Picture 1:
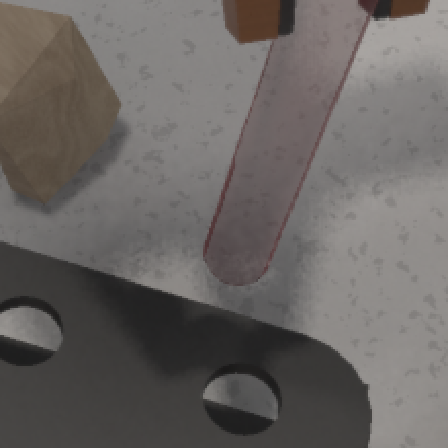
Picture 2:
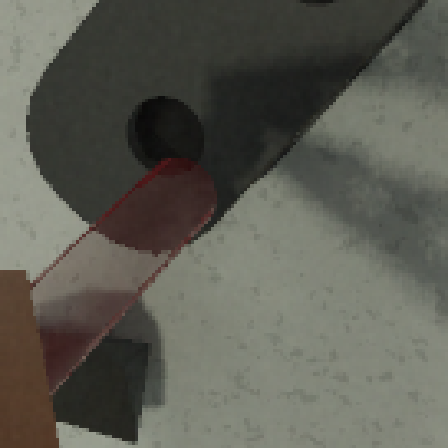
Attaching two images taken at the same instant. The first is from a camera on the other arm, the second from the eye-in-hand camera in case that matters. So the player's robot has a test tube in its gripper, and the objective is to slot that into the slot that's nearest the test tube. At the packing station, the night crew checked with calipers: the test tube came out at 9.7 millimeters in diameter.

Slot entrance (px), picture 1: (242, 398)
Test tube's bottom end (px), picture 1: (235, 258)
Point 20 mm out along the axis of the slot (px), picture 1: (260, 336)
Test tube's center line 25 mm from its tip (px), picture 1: (273, 155)
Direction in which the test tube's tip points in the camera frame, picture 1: [-0.09, 0.43, 0.90]
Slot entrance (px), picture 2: (165, 136)
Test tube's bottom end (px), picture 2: (184, 190)
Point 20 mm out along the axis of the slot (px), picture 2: (114, 172)
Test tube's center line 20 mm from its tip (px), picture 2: (126, 249)
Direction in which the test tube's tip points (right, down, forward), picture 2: [0.45, -0.49, 0.75]
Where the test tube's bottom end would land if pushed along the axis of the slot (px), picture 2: (237, 145)
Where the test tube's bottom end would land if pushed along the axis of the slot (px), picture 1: (215, 337)
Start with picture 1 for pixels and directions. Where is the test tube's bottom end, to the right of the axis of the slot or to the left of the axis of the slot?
Left
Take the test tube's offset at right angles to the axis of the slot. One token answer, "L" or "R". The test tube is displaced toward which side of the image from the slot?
L
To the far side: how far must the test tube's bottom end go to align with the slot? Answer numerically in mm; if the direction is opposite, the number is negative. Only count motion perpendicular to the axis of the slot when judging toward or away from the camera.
-9.1
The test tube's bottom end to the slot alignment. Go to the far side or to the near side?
Near side
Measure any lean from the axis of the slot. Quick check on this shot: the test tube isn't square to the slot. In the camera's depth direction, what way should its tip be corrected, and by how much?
Away from the camera, 2°
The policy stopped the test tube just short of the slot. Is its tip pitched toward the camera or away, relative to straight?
Its tip is pitched toward the camera.
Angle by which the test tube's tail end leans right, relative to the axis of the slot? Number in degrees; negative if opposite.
4
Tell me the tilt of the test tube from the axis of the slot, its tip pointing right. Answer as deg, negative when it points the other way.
-4
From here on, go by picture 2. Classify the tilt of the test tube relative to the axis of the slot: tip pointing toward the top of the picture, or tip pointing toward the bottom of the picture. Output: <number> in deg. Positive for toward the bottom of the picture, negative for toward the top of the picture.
-4
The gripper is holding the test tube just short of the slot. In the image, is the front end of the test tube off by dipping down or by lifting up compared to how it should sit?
up
